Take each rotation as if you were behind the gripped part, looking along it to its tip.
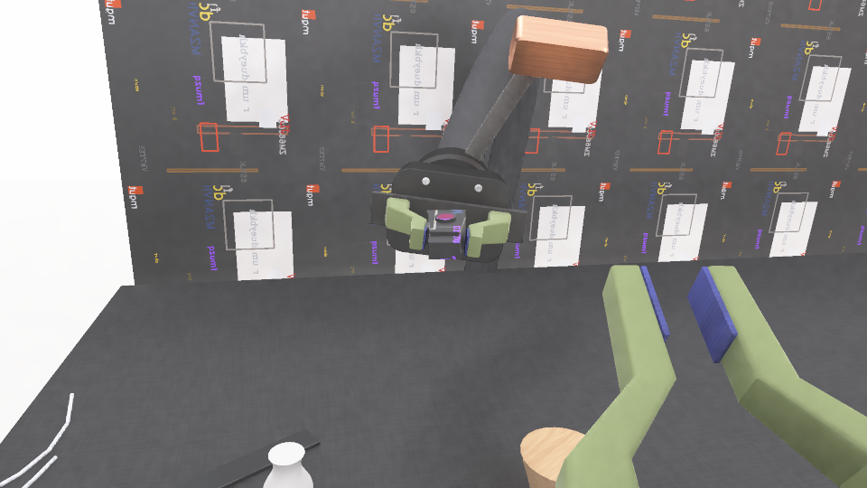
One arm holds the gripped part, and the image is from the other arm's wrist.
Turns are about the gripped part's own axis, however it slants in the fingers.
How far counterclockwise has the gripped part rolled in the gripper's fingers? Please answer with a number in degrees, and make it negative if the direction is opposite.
-9

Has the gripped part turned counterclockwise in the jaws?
no
